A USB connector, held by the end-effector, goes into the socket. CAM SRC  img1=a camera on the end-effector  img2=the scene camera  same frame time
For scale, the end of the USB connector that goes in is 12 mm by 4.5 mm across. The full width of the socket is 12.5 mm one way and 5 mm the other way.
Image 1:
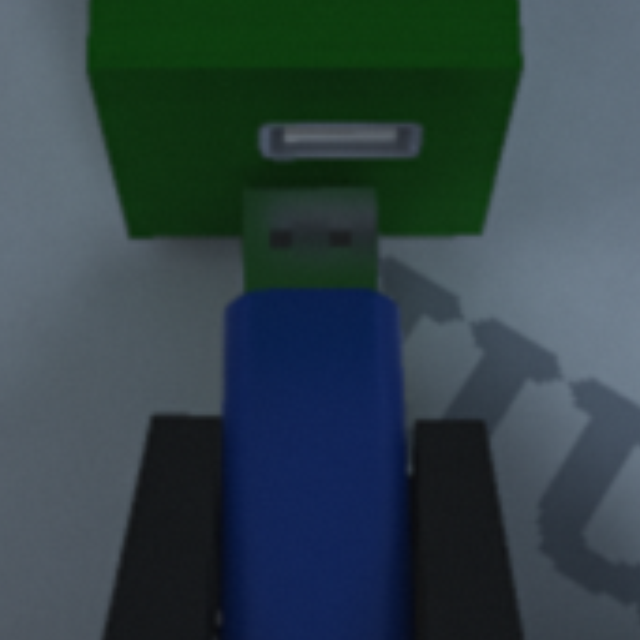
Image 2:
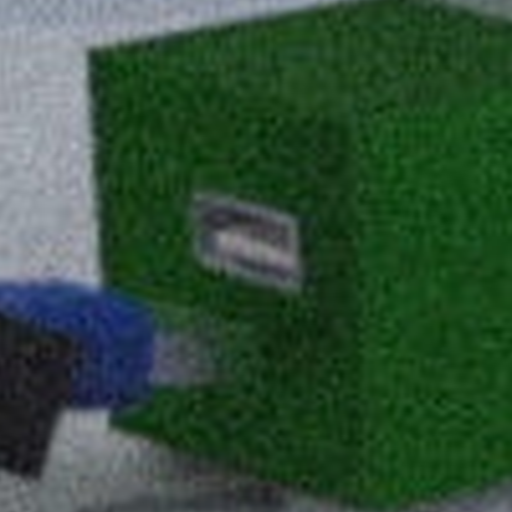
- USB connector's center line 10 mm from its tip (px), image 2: [118, 344]
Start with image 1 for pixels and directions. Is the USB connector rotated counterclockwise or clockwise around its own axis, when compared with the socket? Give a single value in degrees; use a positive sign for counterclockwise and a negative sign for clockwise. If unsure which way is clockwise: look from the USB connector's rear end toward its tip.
0
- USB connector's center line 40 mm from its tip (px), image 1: [317, 624]
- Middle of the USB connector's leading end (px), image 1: [309, 200]
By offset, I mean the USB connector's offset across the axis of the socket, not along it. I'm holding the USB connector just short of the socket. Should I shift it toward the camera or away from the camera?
I should shift it toward the camera.
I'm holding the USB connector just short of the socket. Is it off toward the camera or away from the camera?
It's off away from the camera.
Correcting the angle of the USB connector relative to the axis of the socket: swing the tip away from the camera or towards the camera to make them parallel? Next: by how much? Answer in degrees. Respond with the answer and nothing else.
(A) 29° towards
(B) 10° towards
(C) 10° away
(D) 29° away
B
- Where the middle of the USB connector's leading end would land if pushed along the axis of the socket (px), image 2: [231, 338]
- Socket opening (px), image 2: [246, 240]
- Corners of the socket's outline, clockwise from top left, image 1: [267, 127], [415, 126], [411, 153], [268, 154]
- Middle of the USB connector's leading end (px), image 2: [217, 341]
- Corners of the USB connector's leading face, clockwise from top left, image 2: [174, 300], [265, 329], [261, 382], [170, 354]
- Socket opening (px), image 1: [340, 140]
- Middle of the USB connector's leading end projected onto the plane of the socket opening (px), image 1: [309, 186]
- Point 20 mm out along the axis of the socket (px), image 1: [344, 360]
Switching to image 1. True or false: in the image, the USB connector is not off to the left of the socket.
False
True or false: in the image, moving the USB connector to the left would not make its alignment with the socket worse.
False
